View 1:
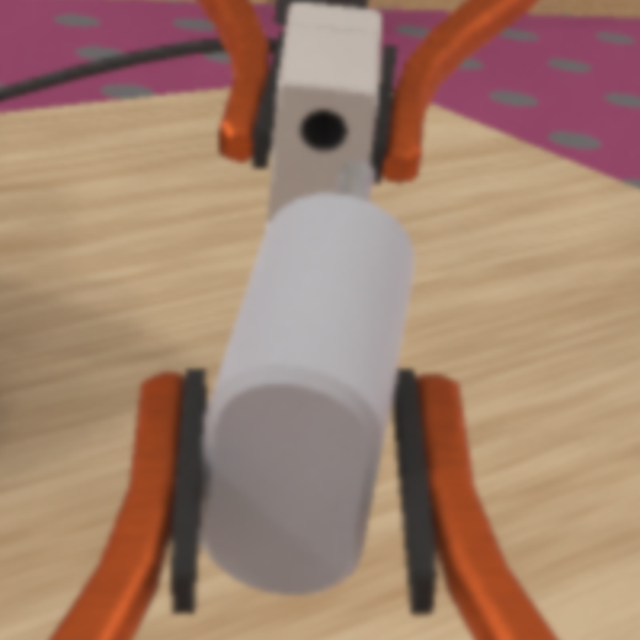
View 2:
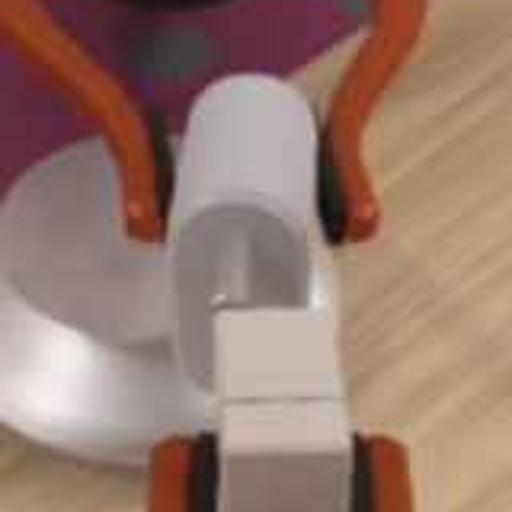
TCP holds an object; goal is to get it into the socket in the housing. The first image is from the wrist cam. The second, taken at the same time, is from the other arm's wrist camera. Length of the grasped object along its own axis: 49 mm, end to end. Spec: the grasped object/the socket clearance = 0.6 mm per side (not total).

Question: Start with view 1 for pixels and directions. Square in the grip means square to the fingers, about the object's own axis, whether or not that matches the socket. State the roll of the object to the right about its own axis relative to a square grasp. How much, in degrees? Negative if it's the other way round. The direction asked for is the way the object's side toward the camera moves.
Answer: 5
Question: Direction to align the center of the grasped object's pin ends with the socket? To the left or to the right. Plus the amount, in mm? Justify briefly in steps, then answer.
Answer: Leading end at [348, 234], socket at [316, 192]
Gap along the axis ≈ 9.0 mm
Pushed straight in, it lands at [351, 197]
Its miss has a component of 34.4 px to the right
Scale that way ≈ 7.42 px/mm
Offset = 34.4 / 7.42 = 4.6 mm
Answer: left, 4.6 mm
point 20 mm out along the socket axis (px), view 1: [308, 278]
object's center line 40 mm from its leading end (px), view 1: [298, 437]
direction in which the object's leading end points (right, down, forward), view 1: [0.17, -0.61, 0.77]
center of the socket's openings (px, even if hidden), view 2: [272, 420]
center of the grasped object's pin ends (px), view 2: [230, 376]
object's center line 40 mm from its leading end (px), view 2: [249, 207]
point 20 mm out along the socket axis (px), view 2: [263, 321]
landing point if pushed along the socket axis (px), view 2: [232, 423]
